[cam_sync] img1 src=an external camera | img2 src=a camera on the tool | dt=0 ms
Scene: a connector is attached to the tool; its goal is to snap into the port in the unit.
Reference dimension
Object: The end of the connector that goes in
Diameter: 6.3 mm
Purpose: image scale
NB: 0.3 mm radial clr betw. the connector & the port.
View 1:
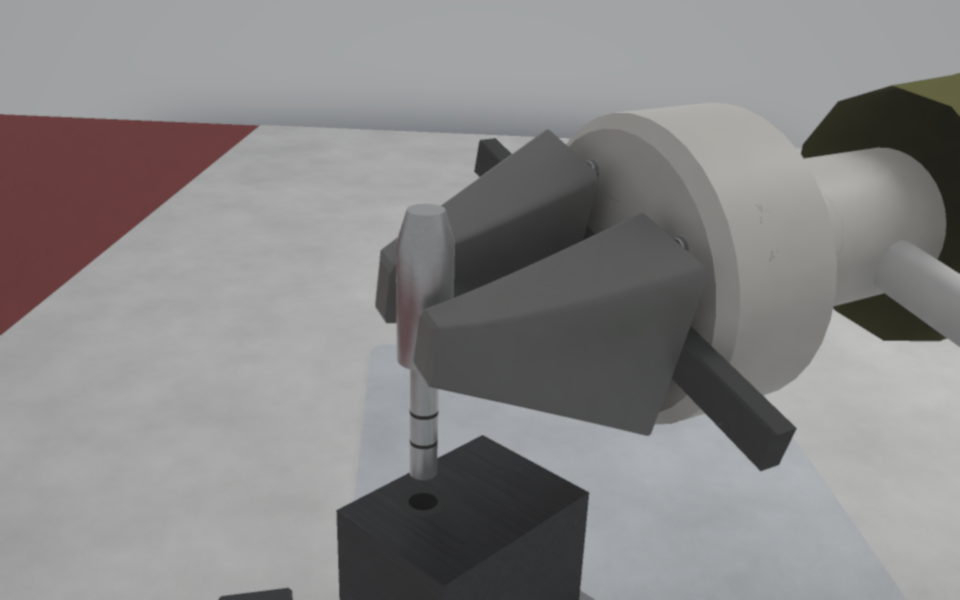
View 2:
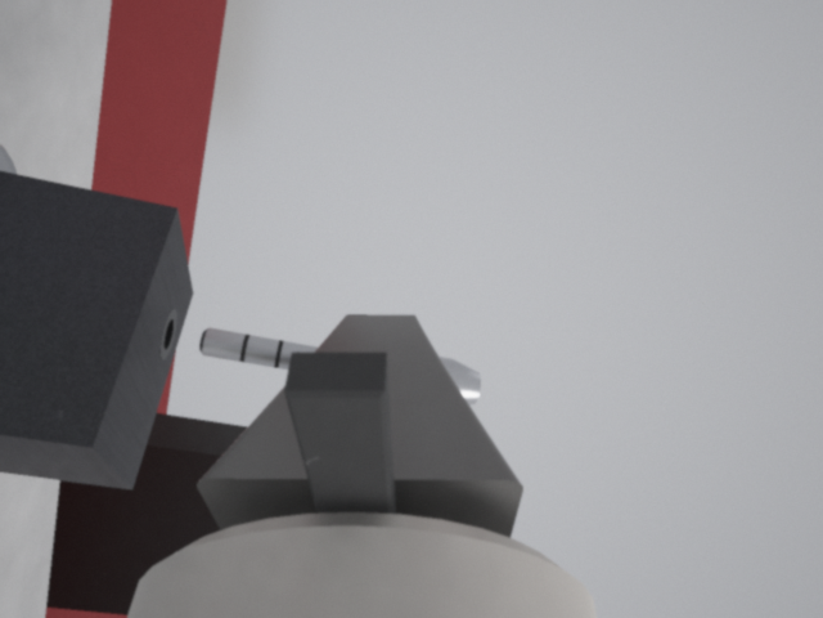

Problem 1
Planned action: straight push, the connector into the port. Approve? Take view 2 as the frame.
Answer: Yes. It's lined up and straight, so push it straight in.
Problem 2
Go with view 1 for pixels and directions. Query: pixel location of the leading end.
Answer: (423, 475)
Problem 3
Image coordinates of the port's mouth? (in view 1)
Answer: (423, 501)
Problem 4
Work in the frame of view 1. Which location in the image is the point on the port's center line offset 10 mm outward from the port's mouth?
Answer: (423, 464)
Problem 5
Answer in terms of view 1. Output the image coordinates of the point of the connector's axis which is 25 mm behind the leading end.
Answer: (424, 378)
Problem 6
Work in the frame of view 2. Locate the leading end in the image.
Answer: (201, 340)
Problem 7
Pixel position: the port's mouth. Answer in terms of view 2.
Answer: (168, 334)
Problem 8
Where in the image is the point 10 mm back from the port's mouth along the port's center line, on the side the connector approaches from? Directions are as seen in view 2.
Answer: (215, 342)
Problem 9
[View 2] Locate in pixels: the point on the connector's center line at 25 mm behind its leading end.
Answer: (314, 360)
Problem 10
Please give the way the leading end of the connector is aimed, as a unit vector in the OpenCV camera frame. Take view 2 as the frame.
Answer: [-0.97, -0.19, -0.16]
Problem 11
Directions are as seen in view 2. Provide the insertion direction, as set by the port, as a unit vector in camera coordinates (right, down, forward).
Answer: [-0.97, -0.19, -0.16]
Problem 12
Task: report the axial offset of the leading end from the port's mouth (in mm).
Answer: 7.1
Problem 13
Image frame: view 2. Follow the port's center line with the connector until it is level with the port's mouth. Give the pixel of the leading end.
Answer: (168, 334)
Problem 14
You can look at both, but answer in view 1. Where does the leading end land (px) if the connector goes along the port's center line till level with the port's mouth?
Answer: (423, 501)
